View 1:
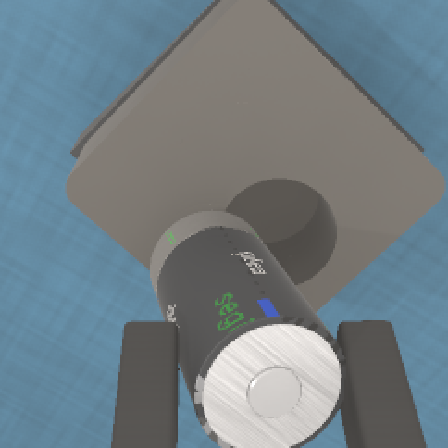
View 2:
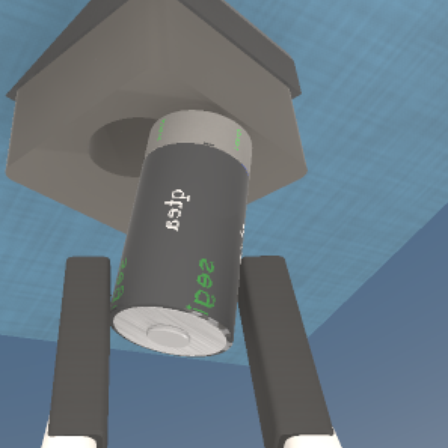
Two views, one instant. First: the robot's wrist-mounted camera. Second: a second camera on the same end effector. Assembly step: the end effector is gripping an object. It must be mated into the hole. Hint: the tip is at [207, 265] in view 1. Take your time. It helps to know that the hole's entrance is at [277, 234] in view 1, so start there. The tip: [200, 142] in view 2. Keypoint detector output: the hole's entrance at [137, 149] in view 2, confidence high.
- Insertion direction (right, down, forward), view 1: [0.00, -0.27, 0.96]
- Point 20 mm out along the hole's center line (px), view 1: [287, 272]

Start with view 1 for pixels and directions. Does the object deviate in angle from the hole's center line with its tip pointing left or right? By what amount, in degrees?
12 degrees left

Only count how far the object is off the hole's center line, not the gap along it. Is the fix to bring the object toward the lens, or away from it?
Toward the lens, 3.9 mm.

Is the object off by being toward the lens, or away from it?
Away from the lens, 3.9 mm.
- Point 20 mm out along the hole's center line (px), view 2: [138, 214]
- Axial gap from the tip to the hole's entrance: 2.5 mm
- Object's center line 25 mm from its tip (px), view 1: [235, 317]
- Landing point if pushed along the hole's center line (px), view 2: [199, 134]
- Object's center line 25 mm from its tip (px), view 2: [186, 227]
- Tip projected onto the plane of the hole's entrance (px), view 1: [207, 260]
